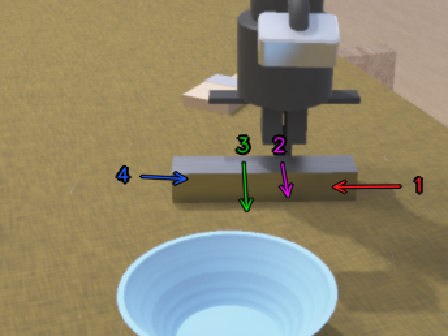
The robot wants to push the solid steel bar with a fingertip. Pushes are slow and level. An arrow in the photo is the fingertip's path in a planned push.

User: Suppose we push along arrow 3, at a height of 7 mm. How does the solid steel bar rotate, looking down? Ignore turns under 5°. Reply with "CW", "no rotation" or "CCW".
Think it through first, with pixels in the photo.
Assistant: The push goes from (243, 163) to (246, 210).
In the photo, it goes mostly down.
The center of mass is at (264, 178). Projected to the push's height, it's at (264, 185).
The push's line passes left of the center of mass.
Pushing down, left of the center of mass, turns it counterclockwise.
Answer: CCW
